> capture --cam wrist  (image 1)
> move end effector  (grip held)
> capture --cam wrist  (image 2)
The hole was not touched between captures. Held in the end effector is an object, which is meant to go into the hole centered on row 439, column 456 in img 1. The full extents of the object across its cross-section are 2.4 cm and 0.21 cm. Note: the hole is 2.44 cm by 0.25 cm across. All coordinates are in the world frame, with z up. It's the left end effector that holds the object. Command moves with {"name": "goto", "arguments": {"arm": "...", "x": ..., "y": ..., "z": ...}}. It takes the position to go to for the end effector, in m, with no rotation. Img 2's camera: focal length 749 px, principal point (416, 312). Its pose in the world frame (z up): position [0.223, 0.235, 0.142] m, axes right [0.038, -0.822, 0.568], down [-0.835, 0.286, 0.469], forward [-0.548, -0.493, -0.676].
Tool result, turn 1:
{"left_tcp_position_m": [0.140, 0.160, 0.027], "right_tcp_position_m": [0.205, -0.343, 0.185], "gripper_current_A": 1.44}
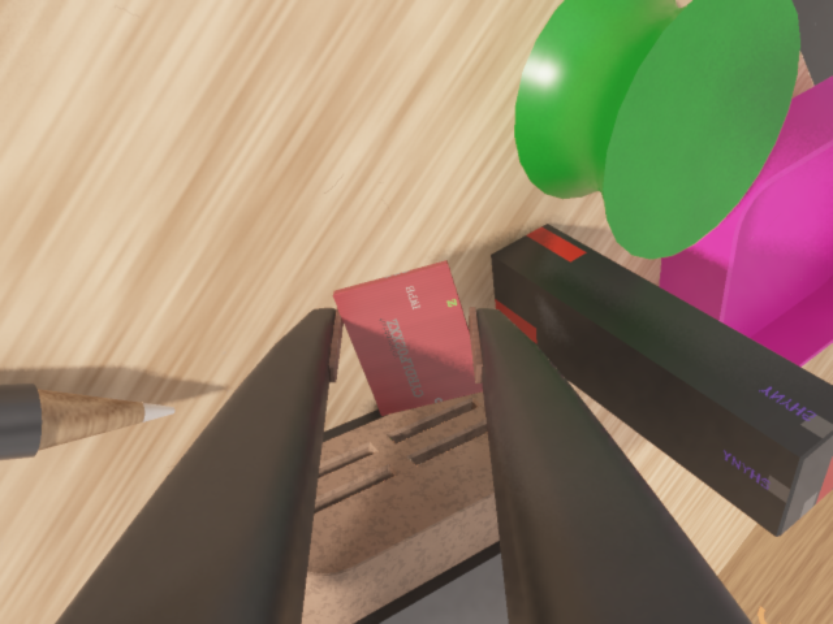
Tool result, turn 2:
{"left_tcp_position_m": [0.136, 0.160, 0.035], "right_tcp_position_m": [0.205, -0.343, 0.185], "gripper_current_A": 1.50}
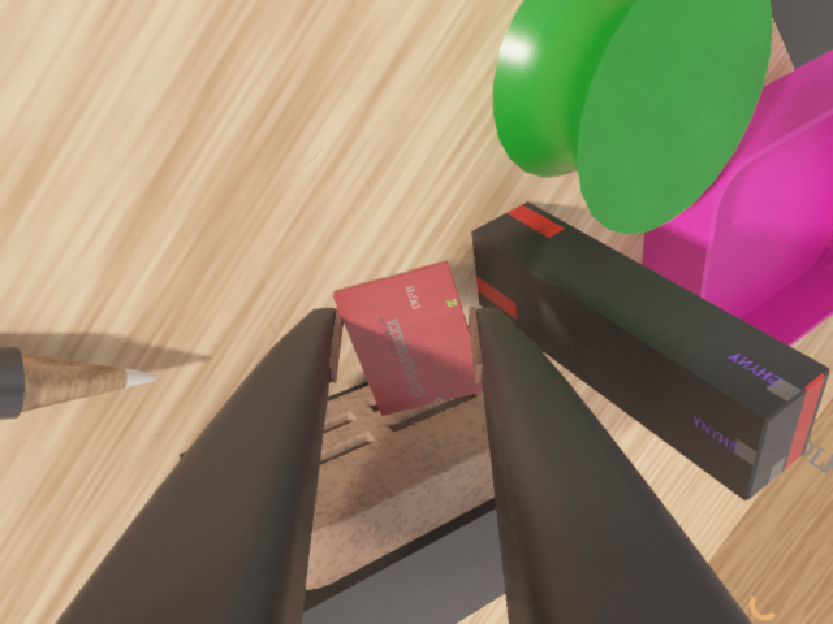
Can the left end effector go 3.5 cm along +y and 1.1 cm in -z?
{"name": "goto", "arguments": {"arm": "left", "x": 0.136, "y": 0.195, "z": 0.024}}
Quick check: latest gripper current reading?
1.50 A
